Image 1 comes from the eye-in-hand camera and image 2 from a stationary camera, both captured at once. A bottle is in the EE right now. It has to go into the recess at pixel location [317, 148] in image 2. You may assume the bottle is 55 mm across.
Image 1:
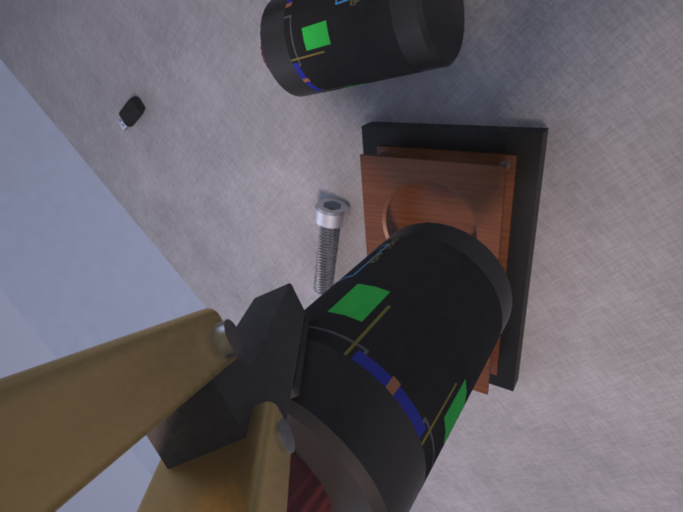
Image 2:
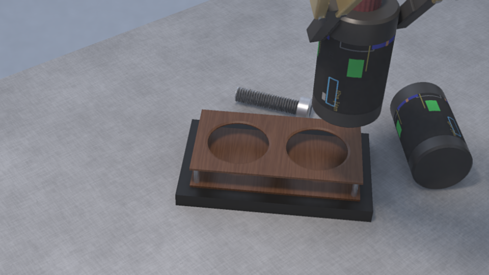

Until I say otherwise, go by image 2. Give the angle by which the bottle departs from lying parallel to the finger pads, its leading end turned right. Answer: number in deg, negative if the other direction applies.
0

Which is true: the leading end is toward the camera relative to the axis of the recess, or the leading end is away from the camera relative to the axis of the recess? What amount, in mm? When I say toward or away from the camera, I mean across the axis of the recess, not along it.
Toward, 38.2 mm

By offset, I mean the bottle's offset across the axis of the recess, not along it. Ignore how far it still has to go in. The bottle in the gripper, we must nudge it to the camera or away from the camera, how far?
Away from the camera, 38.2 mm.
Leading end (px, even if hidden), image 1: (440,286)
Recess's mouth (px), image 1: (427,228)
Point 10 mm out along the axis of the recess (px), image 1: (420,235)
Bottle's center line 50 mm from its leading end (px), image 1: (378,363)
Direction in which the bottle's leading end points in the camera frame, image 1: [0.54, -0.43, 0.72]
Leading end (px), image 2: (346,107)
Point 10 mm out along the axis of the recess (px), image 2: (318,139)
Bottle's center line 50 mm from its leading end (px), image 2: (353,55)
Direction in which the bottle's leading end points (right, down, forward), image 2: [-0.03, 0.76, 0.65]
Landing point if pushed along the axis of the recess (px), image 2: (335,179)
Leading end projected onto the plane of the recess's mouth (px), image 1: (499,212)
